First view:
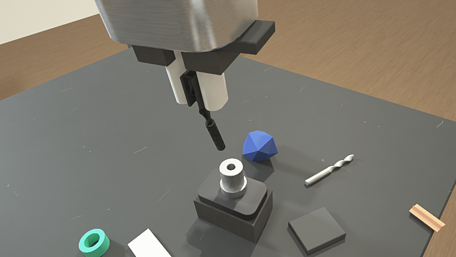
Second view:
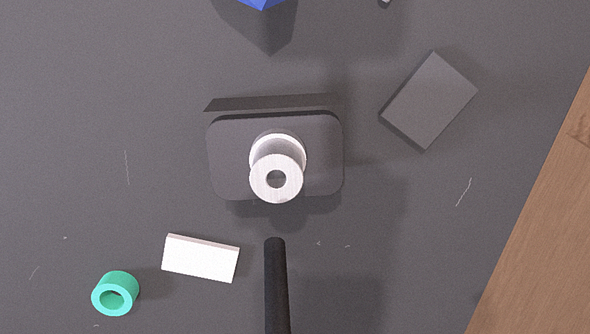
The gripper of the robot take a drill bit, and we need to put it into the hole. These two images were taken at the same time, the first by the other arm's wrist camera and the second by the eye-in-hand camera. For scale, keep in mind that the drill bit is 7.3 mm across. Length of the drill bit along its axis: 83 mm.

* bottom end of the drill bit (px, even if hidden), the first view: [221, 147]
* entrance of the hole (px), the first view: [231, 166]
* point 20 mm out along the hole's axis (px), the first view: [228, 151]
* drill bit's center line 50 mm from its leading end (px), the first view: [204, 111]
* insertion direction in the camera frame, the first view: [0.11, 0.78, 0.62]
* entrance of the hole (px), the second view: [276, 179]
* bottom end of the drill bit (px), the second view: [274, 242]
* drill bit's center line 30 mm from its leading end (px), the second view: [277, 322]
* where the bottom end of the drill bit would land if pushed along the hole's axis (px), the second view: [276, 200]
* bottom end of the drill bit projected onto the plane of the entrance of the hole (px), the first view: [225, 173]
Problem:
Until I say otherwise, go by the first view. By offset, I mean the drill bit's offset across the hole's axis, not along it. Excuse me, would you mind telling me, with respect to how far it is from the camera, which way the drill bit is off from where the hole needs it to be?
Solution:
Too near the camera
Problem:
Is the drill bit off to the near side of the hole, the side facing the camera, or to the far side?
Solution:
near
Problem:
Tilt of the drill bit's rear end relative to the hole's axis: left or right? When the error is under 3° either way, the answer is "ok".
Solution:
left
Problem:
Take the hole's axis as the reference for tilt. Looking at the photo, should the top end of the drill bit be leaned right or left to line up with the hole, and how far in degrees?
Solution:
Right, 8.5°
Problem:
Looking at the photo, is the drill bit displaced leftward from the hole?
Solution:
Yes
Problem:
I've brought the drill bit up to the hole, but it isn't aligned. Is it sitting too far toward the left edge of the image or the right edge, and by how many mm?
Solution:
The left edge, 5.9 mm
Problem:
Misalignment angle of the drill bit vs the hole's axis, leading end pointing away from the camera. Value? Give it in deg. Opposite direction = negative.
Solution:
16.0
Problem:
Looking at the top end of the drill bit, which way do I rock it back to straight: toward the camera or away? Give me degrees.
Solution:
Away from the camera, 16.0°
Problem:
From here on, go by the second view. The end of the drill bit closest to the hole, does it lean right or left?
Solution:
It leans left.
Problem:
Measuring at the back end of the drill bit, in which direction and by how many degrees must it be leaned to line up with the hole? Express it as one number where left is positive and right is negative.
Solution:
+4.5°
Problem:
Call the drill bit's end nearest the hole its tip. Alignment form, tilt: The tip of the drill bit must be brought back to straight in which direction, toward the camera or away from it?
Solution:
The tip must be brought back 17.5° away from the camera.
